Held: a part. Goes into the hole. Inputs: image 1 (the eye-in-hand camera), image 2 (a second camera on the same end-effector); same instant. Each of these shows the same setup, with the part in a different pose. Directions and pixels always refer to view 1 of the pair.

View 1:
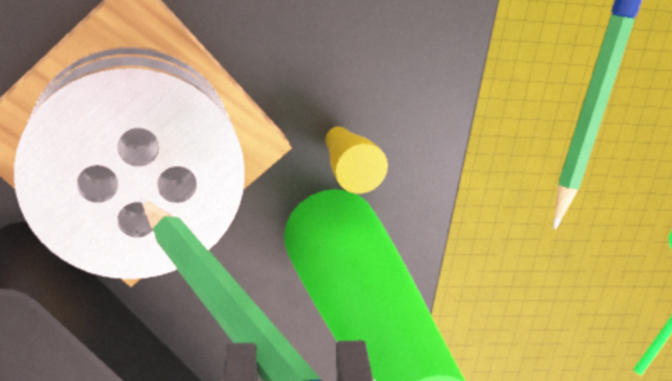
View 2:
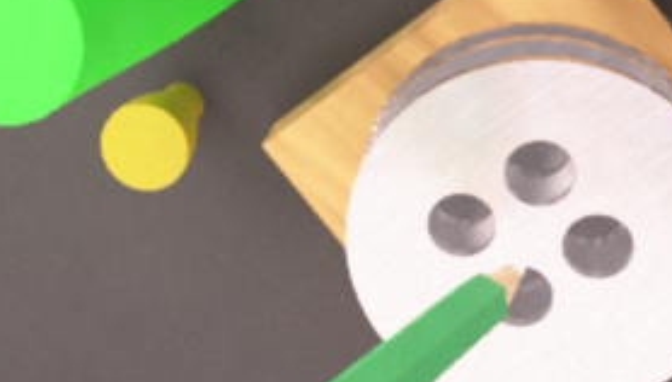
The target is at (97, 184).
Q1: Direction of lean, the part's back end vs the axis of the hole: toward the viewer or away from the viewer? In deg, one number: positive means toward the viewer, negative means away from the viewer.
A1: -3

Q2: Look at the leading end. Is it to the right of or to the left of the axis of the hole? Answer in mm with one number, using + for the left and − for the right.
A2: -14.0

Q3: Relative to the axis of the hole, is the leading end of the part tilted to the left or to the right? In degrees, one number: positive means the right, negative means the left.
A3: -20

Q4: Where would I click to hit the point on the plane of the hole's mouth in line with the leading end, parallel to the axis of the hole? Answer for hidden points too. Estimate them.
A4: (141, 181)

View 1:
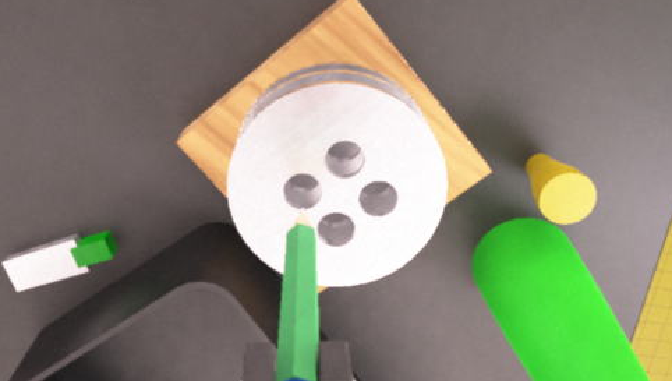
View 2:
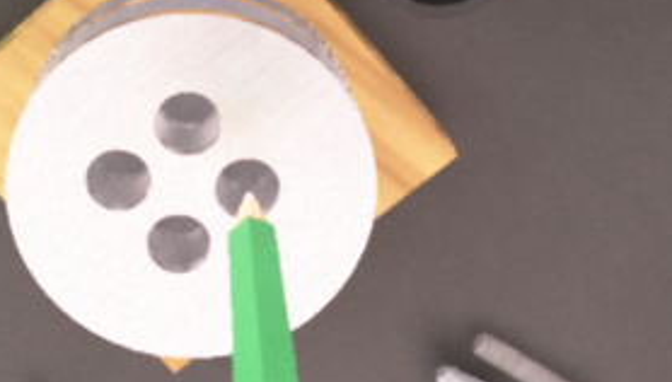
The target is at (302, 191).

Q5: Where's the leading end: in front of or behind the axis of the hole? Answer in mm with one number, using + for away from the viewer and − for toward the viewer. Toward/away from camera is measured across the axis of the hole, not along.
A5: 2.5

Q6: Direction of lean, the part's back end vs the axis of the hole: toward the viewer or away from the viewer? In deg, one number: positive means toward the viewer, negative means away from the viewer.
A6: 0

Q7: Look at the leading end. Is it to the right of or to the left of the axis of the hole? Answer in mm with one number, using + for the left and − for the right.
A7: -0.1

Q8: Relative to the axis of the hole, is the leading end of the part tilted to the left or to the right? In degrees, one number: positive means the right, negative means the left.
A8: 0

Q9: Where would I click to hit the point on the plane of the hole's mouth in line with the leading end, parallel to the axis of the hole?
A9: (302, 198)
